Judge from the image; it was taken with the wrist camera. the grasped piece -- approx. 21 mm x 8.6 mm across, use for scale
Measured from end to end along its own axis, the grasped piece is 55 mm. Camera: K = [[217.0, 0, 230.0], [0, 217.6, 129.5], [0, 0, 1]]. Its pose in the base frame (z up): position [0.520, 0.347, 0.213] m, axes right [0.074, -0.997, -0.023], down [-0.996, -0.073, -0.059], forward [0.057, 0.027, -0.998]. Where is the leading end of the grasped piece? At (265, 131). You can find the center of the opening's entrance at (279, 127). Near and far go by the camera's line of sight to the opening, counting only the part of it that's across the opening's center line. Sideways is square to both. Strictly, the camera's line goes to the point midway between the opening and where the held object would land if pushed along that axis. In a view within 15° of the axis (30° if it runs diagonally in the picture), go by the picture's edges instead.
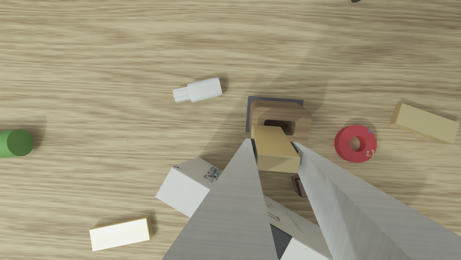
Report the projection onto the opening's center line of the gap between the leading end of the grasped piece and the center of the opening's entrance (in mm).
9.2

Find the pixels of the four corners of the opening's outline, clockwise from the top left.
(264, 119), (296, 121), (293, 135), (263, 133)

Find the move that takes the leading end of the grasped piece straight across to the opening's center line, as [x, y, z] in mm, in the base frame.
[0.9, -11.3, 0.3]

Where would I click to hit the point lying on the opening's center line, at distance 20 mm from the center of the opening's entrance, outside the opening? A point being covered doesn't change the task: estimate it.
(284, 135)

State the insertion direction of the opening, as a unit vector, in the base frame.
[0.34, 0.00, -0.94]

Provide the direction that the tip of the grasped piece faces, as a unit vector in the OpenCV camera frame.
[0.05, -0.29, 0.96]

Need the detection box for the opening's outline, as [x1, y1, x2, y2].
[263, 119, 296, 135]

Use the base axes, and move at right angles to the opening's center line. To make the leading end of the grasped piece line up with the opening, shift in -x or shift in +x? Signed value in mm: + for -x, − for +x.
-0.9

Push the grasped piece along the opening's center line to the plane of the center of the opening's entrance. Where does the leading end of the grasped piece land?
(264, 127)

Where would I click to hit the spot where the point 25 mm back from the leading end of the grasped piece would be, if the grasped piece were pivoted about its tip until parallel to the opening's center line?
(270, 143)

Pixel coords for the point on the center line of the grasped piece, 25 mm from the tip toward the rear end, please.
(270, 143)

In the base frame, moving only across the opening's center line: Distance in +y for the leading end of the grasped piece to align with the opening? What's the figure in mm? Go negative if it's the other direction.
-11.3

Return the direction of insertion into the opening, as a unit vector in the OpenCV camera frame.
[0.05, -0.29, 0.96]

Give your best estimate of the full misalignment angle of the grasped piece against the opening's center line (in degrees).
0.0
